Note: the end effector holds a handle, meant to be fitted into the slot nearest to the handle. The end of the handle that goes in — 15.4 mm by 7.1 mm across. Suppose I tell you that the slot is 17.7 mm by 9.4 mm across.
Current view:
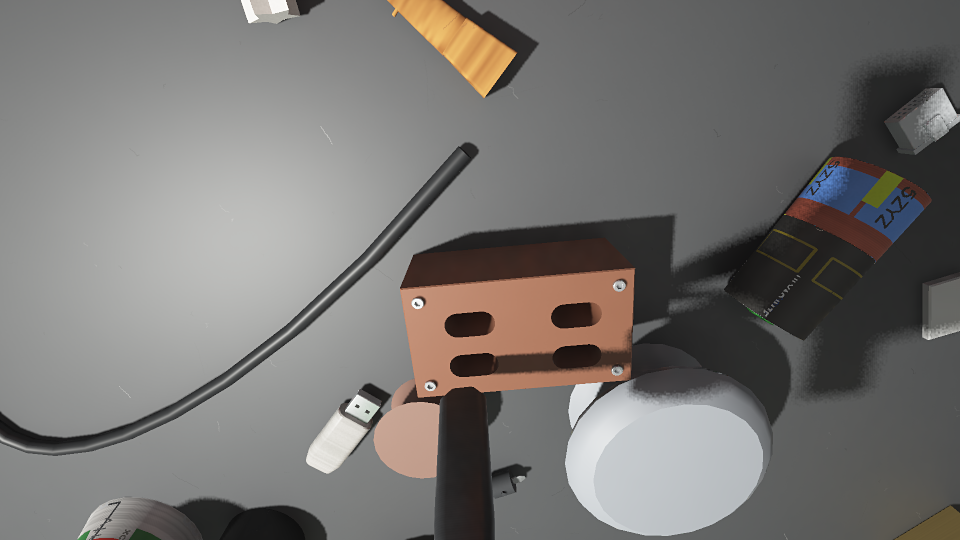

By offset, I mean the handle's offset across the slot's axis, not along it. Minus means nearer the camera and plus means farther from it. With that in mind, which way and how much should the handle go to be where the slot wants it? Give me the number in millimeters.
-3 mm
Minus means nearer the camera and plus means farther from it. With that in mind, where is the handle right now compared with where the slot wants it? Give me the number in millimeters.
+3 mm
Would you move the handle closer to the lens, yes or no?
Yes
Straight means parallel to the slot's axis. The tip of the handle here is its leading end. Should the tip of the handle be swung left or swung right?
It should be swung right.
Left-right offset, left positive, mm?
4 mm
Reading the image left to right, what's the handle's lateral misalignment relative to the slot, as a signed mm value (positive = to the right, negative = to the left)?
-4 mm
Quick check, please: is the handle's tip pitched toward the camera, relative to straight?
Yes
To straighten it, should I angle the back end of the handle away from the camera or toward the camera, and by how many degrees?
Toward the camera, 10 degrees
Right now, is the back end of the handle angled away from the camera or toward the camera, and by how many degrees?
Away from the camera, 10 degrees
